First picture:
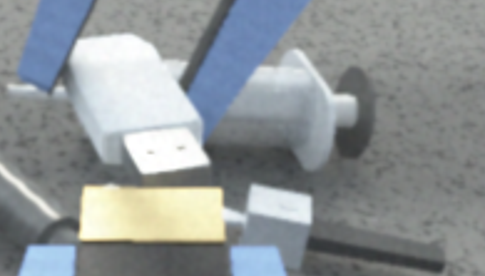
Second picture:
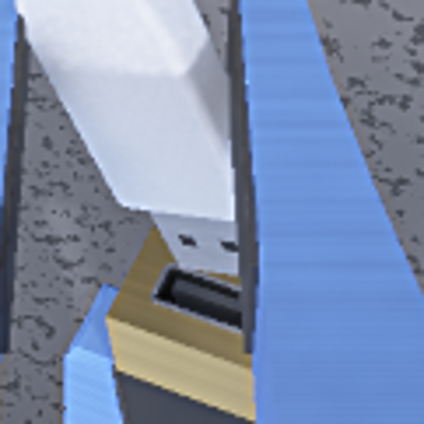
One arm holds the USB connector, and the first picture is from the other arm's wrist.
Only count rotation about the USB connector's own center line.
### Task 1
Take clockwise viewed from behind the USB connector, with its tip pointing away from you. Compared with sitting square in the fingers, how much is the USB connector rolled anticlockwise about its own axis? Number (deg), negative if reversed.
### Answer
-26
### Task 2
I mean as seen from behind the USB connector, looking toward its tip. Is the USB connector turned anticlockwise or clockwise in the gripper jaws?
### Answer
clockwise
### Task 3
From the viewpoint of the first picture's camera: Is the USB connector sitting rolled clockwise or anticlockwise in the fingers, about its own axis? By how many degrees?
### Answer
anticlockwise, 26°
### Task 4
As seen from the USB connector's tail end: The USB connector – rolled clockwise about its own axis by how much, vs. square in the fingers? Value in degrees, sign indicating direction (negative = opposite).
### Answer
26
